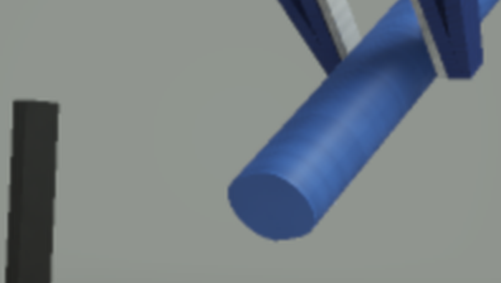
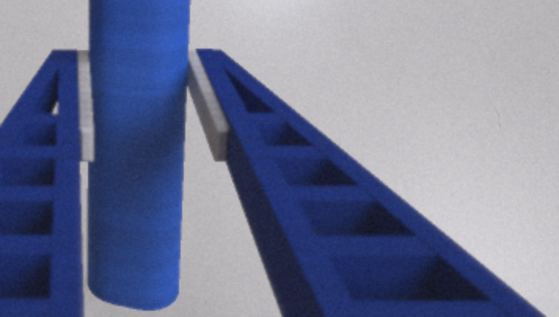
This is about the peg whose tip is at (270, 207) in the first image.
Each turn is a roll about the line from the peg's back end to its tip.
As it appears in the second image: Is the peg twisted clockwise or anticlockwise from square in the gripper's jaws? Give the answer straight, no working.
Clockwise
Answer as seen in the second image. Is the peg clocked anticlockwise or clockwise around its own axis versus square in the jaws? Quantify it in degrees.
Clockwise, 16°
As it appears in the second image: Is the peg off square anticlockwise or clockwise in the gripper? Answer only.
Clockwise
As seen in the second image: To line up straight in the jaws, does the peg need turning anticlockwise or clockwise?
Anticlockwise
